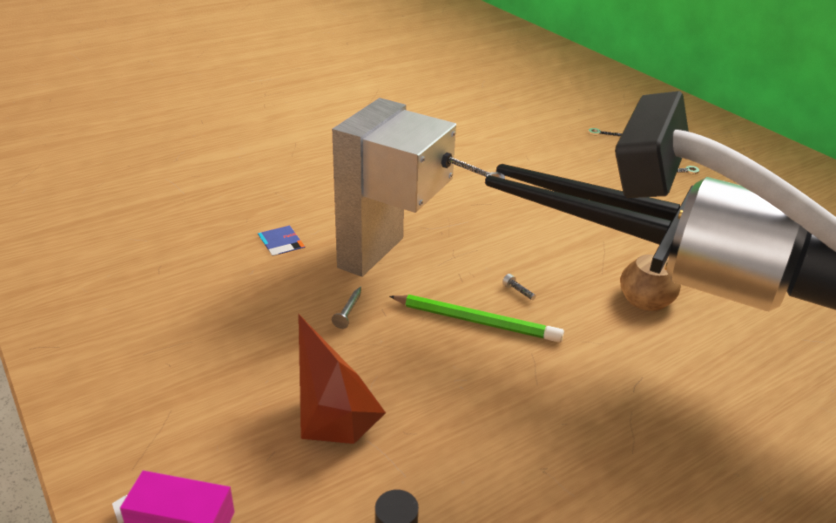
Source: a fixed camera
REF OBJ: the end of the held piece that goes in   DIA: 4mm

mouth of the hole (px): (449, 161)
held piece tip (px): (449, 159)
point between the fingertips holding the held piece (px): (492, 173)
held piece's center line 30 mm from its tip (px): (486, 174)
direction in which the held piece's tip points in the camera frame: [-0.78, -0.38, 0.50]
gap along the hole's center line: 0 mm
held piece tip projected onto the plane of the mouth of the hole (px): (449, 159)
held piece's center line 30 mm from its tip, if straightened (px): (490, 171)
